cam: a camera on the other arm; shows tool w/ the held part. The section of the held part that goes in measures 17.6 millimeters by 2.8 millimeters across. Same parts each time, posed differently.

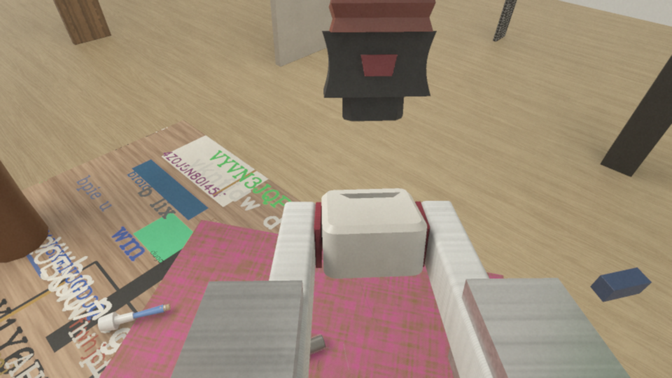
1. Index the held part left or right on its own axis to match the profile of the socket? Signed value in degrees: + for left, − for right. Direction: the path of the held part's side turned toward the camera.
0
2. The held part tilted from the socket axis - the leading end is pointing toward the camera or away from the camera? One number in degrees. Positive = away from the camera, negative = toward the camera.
0
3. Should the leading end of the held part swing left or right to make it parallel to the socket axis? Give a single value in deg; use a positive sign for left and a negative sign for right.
0
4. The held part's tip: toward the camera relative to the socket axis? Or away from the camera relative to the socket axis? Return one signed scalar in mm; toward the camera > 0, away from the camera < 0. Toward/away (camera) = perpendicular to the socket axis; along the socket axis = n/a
0.0
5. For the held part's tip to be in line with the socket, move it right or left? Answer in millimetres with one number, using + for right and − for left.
0.0
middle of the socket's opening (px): [370, 195]
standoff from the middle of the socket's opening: 23.8 mm

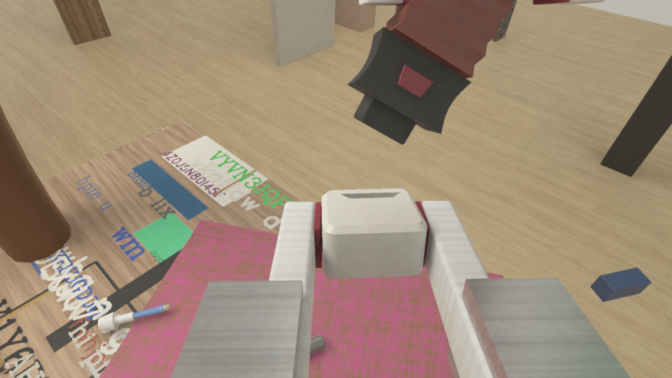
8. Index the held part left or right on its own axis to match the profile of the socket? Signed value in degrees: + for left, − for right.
1
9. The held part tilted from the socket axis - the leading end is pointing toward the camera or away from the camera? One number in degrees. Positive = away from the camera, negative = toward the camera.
-16
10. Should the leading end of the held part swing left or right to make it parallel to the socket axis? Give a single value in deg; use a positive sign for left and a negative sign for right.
-27
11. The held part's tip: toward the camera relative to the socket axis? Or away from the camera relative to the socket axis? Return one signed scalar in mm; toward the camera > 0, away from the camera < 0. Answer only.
-0.2
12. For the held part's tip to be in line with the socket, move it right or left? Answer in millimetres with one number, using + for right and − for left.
-1.9
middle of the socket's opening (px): [370, 195]
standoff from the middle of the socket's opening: 20.2 mm

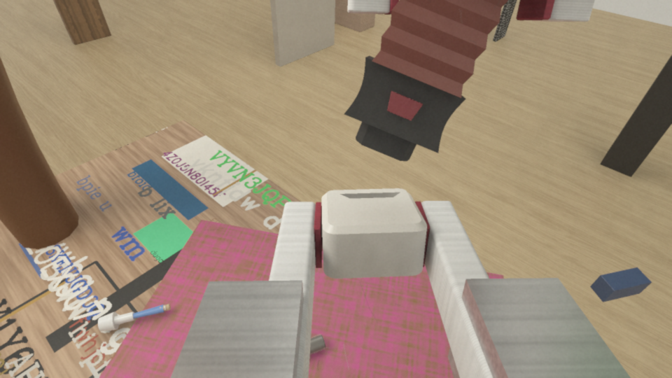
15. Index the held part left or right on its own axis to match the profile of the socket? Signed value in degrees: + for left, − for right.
-12
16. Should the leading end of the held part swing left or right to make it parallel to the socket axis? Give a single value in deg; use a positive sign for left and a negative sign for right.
-21
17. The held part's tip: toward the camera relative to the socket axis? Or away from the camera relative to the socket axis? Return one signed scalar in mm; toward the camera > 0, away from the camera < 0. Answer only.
-1.2
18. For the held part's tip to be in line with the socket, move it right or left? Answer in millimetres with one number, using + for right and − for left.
-2.6
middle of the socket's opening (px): [370, 195]
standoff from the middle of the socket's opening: 13.9 mm

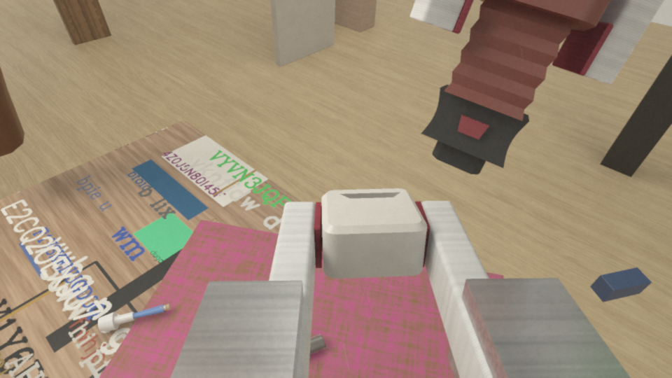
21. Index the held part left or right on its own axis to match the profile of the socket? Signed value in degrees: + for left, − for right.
-28
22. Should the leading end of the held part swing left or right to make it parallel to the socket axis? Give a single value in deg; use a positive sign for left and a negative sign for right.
-17
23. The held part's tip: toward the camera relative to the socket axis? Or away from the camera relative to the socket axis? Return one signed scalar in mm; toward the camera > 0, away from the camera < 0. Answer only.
-22.2
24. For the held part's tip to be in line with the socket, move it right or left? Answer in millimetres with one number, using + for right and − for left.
-26.0
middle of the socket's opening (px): [370, 195]
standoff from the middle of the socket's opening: 3.7 mm

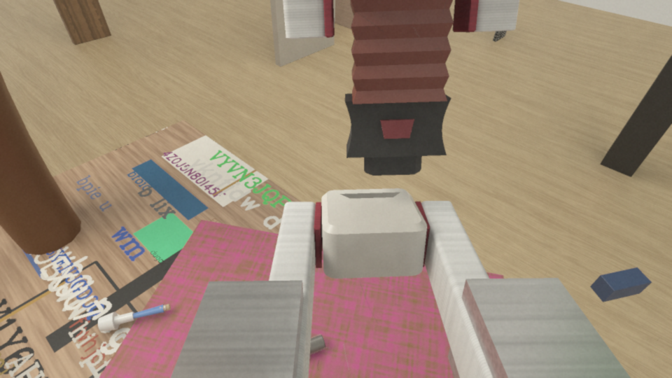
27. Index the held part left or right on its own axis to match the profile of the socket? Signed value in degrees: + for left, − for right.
-4
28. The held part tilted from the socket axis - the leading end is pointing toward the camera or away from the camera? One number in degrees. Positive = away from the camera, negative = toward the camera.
-1
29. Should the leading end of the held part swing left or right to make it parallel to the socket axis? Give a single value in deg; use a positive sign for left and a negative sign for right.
2
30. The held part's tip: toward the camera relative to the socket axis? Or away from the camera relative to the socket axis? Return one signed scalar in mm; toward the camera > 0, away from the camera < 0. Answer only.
-1.3
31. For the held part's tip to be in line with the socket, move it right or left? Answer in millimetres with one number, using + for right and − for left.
-6.5
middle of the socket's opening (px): [370, 195]
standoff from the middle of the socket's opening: 7.0 mm

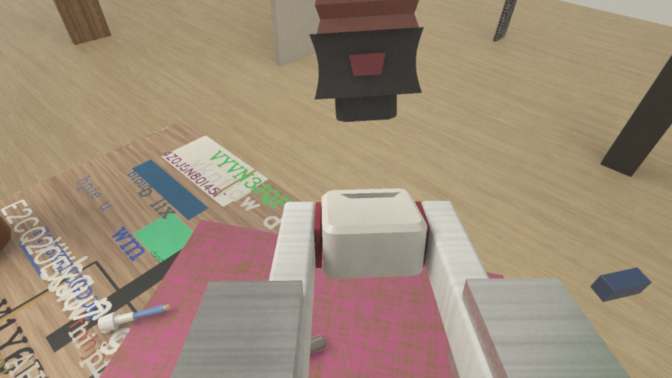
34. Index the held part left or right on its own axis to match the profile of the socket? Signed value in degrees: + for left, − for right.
-2
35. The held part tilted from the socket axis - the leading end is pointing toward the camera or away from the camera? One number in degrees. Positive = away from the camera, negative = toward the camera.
-1
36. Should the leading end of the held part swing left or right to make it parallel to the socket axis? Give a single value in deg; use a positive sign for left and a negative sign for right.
3
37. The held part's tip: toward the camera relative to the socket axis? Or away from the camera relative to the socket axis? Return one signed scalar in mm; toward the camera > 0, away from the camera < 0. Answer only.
0.4
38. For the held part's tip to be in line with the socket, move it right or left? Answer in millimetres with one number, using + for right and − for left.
1.8
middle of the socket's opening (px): [370, 195]
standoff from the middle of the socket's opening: 23.9 mm

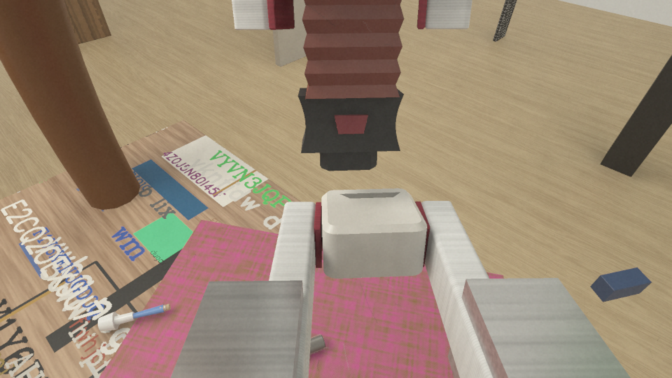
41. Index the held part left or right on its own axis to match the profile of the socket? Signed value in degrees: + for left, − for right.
0
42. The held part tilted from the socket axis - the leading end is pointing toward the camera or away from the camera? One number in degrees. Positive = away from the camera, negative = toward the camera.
0
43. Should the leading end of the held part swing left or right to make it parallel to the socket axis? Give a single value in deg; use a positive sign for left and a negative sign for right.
0
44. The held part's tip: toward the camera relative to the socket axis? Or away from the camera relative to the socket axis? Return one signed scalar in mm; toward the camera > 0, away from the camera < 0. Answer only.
-0.7
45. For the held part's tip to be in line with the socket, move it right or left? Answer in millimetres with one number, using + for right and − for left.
6.9
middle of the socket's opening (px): [370, 195]
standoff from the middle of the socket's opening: 8.5 mm

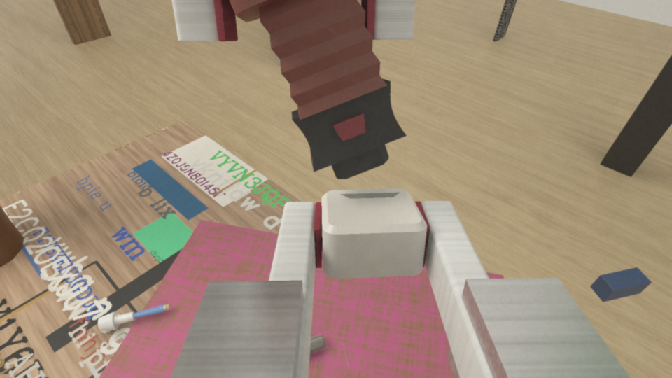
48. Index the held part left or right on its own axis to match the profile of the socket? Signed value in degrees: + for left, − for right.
5
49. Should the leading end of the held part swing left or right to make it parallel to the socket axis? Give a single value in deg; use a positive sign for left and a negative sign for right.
19
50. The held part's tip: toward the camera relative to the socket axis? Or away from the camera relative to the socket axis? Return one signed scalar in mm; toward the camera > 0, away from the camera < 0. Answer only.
-0.7
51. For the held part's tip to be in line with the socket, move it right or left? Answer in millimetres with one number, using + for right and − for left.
2.3
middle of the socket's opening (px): [370, 195]
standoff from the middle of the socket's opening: 8.0 mm
